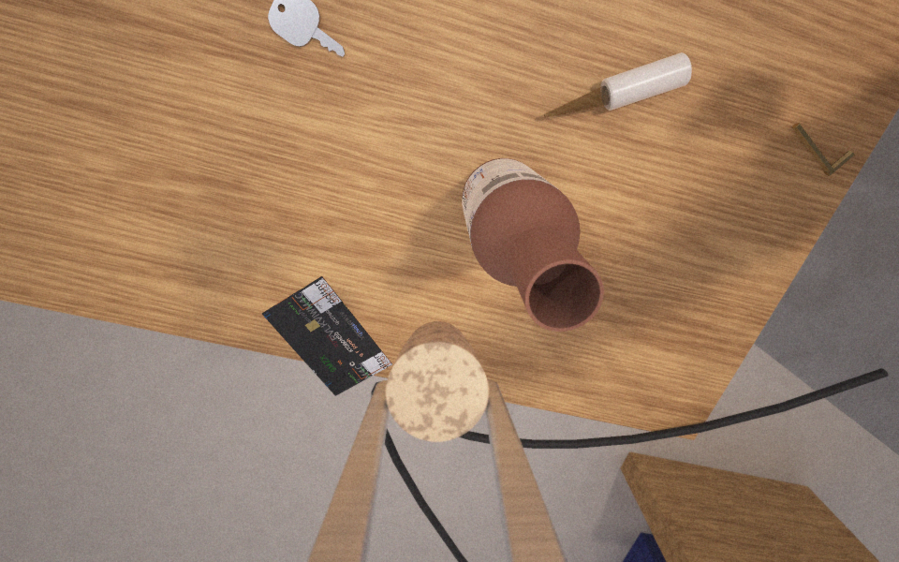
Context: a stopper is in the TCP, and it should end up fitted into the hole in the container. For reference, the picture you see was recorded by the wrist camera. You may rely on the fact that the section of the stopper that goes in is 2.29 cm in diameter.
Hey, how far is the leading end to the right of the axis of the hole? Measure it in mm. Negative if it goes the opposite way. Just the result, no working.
-44.6
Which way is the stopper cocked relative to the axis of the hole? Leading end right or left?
left
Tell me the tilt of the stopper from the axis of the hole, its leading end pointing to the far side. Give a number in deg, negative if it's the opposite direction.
17
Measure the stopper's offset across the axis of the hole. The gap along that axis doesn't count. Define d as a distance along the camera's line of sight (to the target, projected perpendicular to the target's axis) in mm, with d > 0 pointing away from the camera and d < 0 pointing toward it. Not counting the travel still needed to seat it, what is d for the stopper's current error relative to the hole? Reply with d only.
2.3
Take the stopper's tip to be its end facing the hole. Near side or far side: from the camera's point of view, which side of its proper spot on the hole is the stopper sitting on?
Far side
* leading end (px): (437, 351)
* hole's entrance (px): (564, 296)
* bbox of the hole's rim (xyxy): [529, 263, 600, 327]
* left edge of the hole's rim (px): (529, 306)
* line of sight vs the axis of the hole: 30°
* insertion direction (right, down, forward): [-0.03, -0.39, 0.92]
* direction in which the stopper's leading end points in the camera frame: [-0.03, -0.09, 1.00]
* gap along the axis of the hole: 8.3 mm
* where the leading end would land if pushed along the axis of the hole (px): (437, 338)
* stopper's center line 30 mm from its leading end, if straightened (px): (437, 414)
